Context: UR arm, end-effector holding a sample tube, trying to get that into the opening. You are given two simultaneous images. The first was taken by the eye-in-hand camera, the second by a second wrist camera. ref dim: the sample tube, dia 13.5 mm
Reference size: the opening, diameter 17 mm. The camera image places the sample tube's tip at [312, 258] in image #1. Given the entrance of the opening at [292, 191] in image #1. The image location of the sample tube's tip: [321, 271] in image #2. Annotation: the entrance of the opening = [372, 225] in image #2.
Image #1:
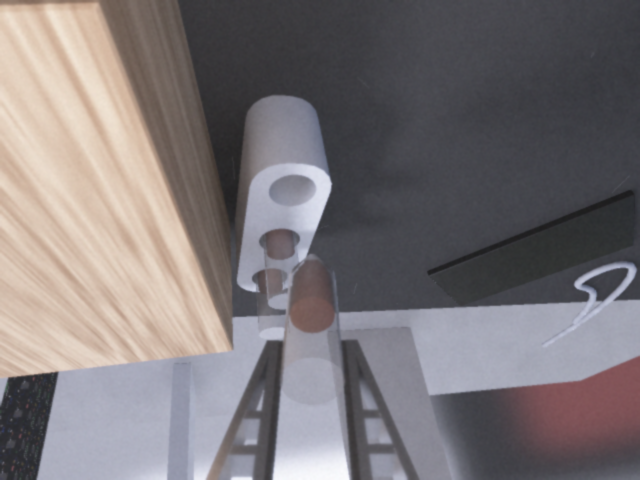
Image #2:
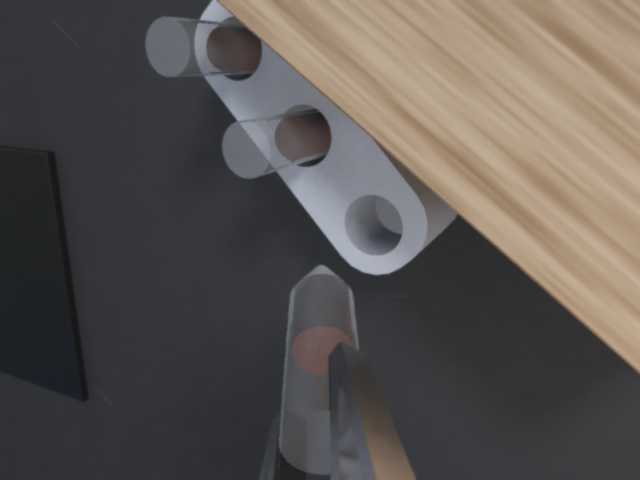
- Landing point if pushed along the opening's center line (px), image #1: [301, 187]
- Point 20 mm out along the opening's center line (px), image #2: [341, 246]
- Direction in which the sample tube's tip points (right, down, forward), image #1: [-0.01, -0.47, 0.88]
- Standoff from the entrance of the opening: 29.4 mm
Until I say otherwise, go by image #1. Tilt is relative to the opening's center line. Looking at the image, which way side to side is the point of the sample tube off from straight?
Right
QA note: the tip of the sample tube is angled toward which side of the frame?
Right
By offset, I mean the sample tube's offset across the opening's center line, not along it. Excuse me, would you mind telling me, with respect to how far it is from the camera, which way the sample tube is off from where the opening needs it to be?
Too near the camera
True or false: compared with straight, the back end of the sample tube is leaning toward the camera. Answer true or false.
true
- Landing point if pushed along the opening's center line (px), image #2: [370, 237]
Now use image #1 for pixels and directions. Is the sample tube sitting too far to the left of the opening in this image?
No
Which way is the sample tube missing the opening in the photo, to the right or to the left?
It's missing it to the right.
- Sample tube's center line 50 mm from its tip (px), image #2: [323, 440]
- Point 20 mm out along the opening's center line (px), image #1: [298, 237]
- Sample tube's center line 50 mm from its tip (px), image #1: [312, 380]
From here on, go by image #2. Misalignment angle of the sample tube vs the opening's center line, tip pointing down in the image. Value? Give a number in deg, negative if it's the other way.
-10
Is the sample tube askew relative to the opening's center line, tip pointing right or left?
Left
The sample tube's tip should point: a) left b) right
b
